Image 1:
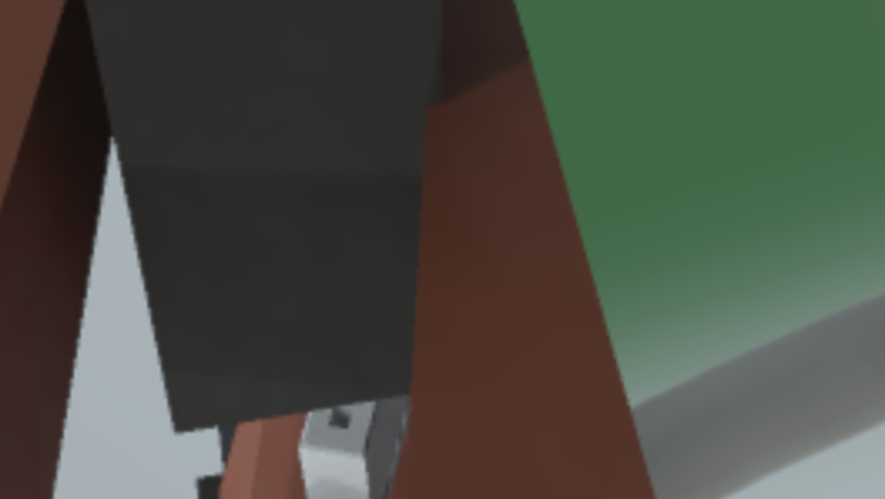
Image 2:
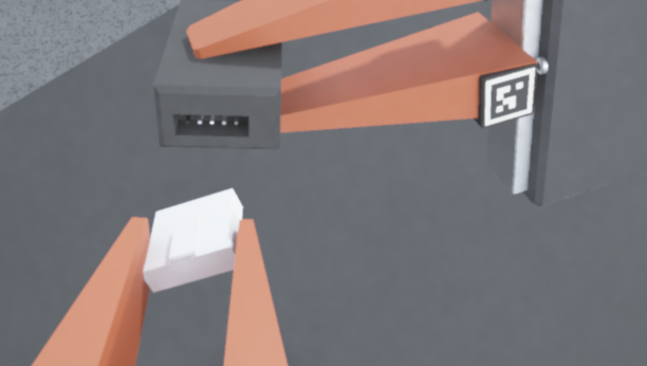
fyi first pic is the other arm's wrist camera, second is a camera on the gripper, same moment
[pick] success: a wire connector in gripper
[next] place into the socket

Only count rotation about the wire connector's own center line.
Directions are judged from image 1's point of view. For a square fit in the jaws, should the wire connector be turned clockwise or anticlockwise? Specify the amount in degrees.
22° anticlockwise
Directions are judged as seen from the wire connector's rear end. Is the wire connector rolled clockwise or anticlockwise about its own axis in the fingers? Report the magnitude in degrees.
22° anticlockwise
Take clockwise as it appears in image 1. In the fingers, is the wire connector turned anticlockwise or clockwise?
clockwise
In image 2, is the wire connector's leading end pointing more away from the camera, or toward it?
away
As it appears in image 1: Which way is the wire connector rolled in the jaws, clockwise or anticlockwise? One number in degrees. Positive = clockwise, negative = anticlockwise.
22
